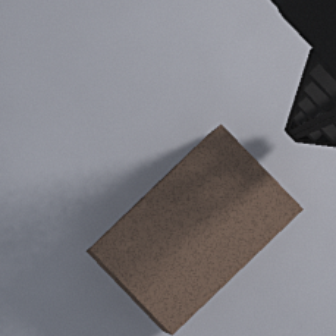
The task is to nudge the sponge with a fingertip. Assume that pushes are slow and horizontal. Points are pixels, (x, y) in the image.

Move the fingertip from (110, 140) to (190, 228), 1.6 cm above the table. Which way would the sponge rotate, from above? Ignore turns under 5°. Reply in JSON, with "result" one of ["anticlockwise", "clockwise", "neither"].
{"result": "neither"}
